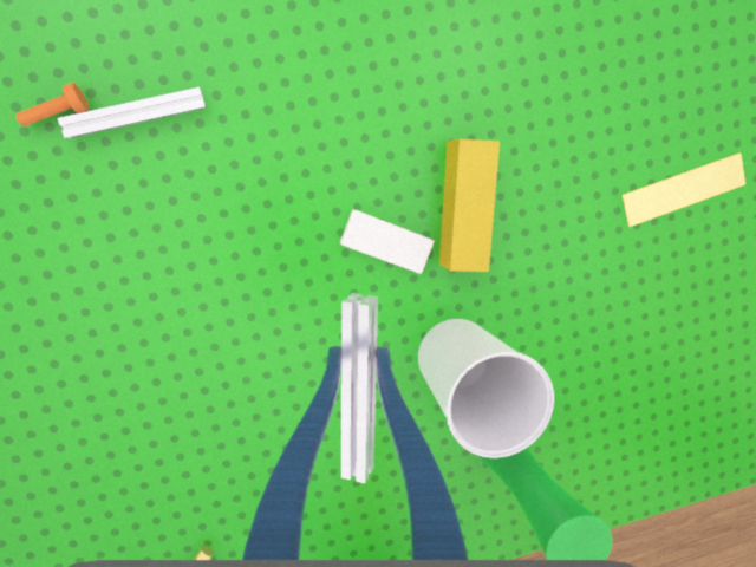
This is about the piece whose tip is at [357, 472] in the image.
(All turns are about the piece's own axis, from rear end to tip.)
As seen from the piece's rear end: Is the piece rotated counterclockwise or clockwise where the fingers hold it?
Clockwise
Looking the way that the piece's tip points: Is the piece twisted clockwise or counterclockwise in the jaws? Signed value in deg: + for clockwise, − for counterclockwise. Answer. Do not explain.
21
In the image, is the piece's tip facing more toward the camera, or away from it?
Away
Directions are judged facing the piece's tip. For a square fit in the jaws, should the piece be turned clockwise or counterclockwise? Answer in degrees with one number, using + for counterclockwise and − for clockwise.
-21
